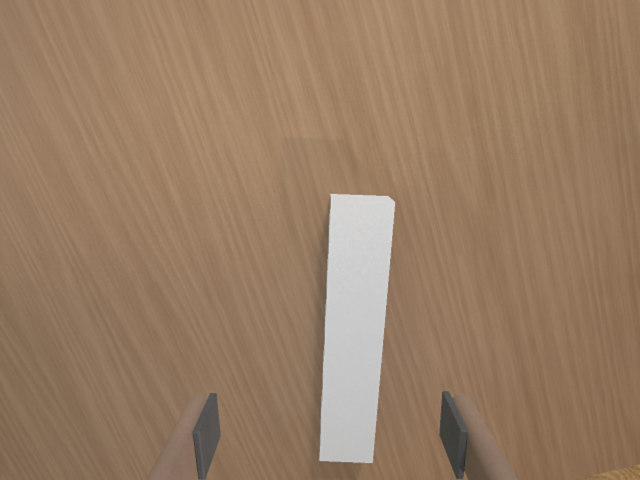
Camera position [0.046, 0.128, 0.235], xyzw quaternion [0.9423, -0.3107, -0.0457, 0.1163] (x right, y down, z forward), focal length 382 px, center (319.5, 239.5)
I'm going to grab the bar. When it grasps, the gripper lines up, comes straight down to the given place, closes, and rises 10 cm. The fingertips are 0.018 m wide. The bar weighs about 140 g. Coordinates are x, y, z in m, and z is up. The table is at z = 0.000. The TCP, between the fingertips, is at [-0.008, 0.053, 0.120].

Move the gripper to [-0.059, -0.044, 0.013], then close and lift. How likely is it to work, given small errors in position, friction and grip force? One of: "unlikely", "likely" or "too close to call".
likely

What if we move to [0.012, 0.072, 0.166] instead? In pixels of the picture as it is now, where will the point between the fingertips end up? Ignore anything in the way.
[355, 449]

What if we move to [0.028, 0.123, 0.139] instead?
[283, 201]
